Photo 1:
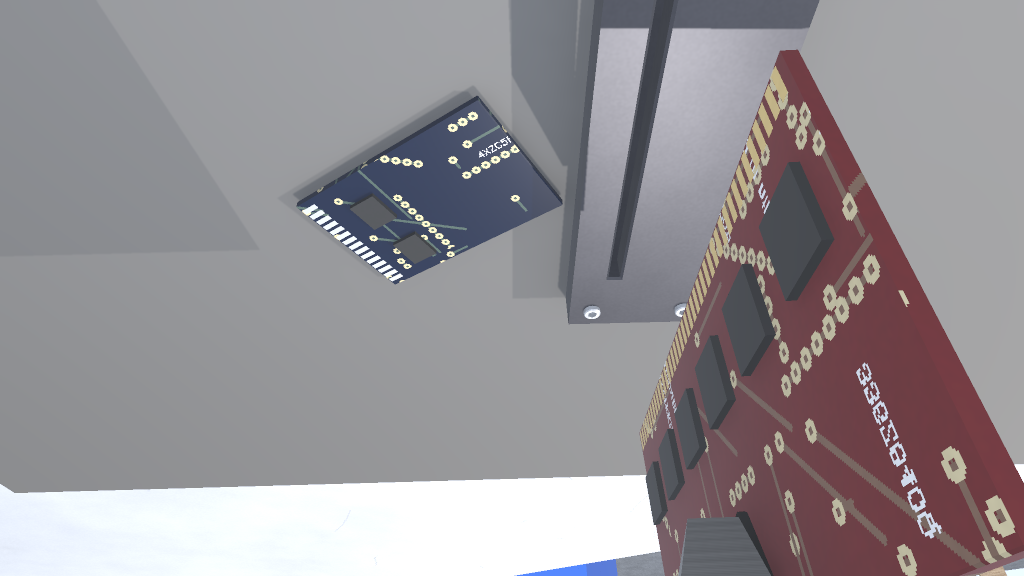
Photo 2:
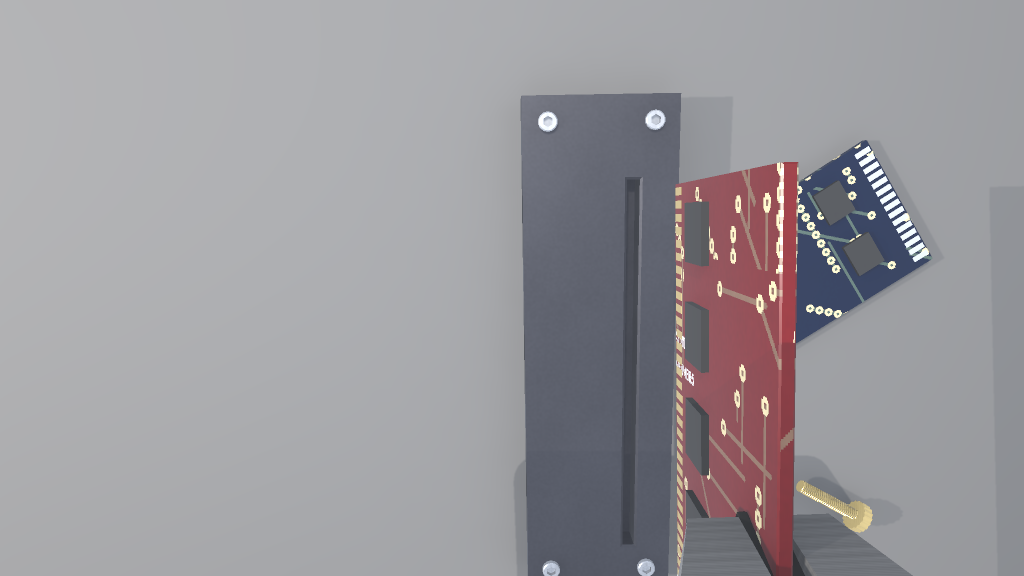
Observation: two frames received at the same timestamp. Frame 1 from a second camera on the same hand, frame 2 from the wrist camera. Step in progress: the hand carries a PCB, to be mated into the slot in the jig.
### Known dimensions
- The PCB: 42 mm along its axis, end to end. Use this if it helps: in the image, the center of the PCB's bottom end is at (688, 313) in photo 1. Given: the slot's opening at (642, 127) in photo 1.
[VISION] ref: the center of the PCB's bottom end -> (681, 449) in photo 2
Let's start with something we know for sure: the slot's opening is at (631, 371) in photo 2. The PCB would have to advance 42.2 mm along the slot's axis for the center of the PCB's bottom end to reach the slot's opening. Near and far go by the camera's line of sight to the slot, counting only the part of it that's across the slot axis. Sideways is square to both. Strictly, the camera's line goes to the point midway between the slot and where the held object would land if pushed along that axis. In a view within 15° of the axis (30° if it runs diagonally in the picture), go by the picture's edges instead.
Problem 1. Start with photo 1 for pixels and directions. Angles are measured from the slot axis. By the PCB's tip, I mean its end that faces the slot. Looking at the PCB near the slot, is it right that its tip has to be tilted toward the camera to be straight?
No
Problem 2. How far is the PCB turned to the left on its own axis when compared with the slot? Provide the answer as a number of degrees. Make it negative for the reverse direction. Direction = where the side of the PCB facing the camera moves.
+0.9
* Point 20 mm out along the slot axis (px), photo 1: (661, 202)
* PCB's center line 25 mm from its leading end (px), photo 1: (732, 489)
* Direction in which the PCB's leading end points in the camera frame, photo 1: [-0.05, -0.81, 0.58]
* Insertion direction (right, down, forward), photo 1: [-0.03, -0.77, 0.63]
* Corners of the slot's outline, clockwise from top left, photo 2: (627, 184), (640, 183), (634, 541), (622, 542)
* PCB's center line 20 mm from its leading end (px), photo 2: (718, 504)
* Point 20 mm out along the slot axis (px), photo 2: (650, 403)
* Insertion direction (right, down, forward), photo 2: [-0.01, -0.17, 0.98]
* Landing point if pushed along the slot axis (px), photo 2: (631, 370)
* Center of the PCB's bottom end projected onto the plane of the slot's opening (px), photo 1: (641, 128)
